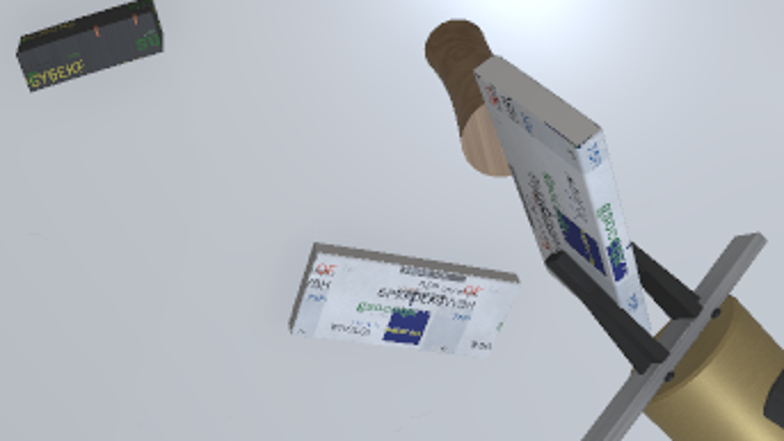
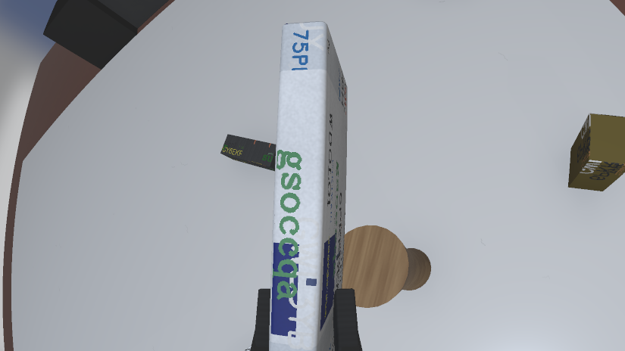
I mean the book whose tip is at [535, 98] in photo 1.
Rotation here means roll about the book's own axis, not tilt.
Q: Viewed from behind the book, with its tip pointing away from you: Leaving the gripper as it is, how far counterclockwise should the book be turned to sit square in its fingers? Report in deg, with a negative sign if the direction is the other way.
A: -12

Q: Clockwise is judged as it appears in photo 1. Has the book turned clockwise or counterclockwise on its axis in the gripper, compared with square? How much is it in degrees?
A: 12° clockwise
